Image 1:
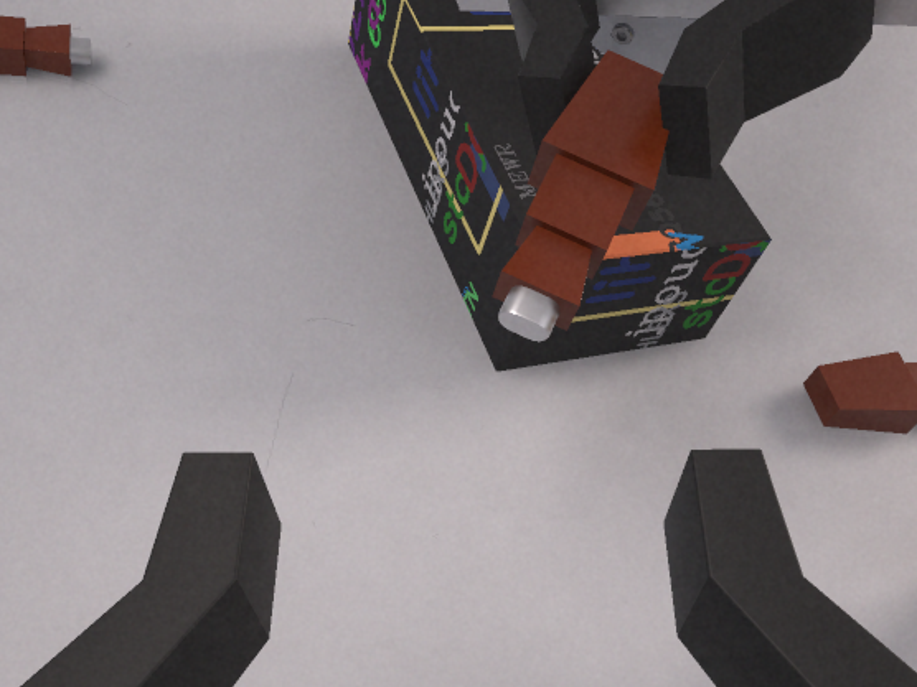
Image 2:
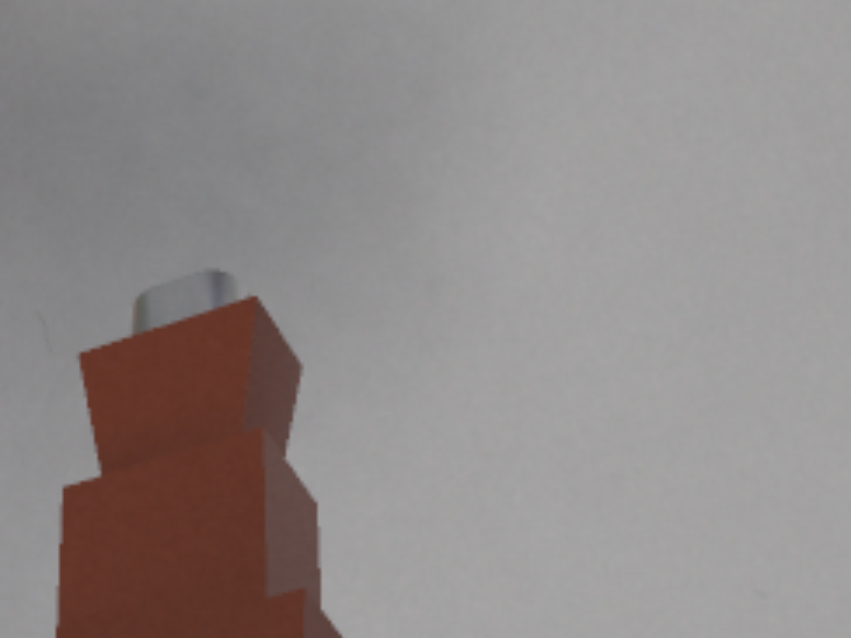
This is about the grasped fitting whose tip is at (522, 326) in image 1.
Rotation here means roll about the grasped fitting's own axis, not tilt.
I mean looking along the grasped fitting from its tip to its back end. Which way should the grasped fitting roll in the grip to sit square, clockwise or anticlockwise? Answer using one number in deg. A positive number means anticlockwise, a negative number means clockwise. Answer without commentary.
25

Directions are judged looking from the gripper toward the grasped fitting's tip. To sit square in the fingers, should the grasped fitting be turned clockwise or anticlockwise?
clockwise
